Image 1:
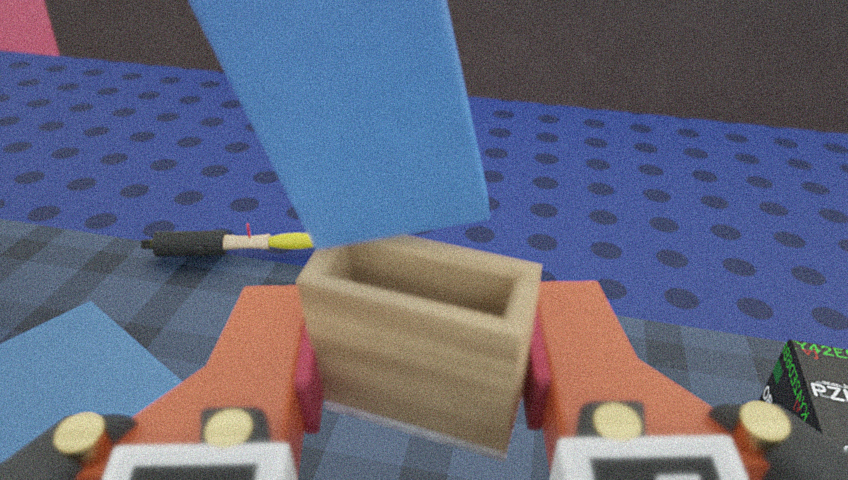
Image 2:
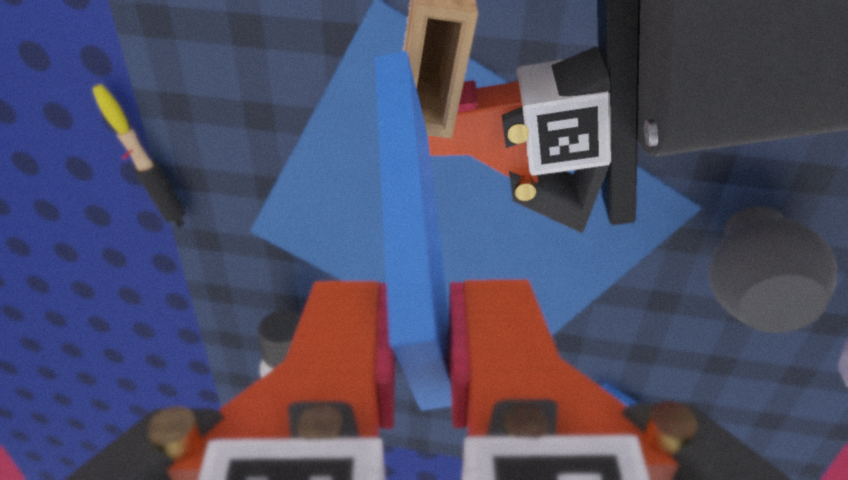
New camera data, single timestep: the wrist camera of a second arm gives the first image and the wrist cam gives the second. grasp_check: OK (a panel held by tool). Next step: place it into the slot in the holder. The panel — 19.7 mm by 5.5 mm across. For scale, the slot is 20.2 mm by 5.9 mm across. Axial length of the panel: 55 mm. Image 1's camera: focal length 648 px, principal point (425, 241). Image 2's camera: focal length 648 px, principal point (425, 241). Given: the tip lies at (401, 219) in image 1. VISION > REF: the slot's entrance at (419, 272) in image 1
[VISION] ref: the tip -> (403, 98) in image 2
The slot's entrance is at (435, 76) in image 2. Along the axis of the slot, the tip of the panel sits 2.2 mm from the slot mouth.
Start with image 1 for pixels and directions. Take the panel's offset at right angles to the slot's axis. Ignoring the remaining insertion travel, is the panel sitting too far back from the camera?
Yes.

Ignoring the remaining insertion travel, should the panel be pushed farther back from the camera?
No.

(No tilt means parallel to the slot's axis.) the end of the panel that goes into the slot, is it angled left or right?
right

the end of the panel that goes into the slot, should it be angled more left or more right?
left

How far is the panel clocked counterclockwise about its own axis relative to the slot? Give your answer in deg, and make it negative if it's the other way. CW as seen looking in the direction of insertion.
19.5

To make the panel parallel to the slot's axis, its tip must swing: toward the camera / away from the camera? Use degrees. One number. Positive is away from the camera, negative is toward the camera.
-1.2

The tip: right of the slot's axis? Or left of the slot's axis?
left

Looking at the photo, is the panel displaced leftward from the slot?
Yes

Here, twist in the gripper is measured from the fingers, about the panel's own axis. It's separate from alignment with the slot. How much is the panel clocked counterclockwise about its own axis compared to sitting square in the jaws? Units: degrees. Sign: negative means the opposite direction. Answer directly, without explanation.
10.3
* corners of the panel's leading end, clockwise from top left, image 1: (321, 217), (486, 187), (490, 220), (316, 251)
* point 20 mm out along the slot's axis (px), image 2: (438, 135)
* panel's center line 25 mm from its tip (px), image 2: (412, 203)
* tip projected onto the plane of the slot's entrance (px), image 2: (403, 92)
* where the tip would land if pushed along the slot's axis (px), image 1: (402, 233)
